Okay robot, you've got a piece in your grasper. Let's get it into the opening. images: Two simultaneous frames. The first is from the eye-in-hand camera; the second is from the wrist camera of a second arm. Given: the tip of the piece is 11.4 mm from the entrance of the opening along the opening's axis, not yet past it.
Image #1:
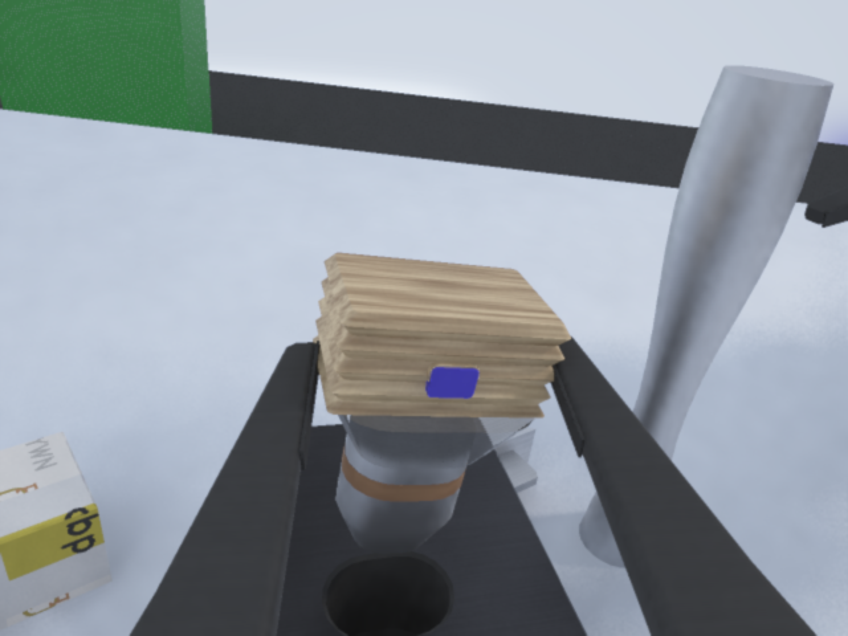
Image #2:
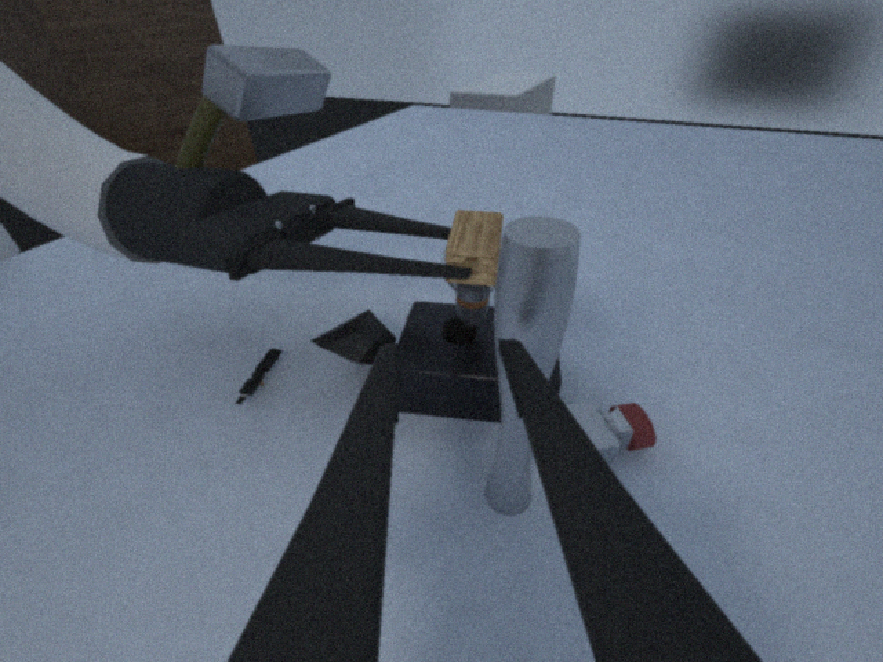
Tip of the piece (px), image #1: (387, 532)
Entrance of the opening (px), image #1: (389, 593)
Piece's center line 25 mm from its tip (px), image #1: (408, 446)
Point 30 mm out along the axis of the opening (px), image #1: (400, 497)
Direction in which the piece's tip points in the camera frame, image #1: [-0.20, 0.88, 0.44]
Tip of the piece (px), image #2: (471, 316)
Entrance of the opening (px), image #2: (460, 329)
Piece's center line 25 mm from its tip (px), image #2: (473, 285)
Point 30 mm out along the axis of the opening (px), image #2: (459, 290)
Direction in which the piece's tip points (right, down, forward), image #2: [0.01, 0.71, 0.70]
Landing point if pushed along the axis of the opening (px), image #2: (471, 331)
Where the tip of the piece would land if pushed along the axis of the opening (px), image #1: (384, 566)

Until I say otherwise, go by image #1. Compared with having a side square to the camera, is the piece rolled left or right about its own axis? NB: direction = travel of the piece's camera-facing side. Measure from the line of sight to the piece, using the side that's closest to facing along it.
Right

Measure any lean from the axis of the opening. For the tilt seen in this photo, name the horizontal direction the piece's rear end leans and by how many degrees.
Right, 5.5°

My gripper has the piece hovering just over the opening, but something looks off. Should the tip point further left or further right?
Further right.

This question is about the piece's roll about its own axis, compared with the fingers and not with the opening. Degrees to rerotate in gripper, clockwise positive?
+11.1°

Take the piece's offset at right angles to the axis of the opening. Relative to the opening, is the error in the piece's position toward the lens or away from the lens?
Away from the lens

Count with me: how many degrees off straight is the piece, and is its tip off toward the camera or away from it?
3.3 degrees, toward the camera.
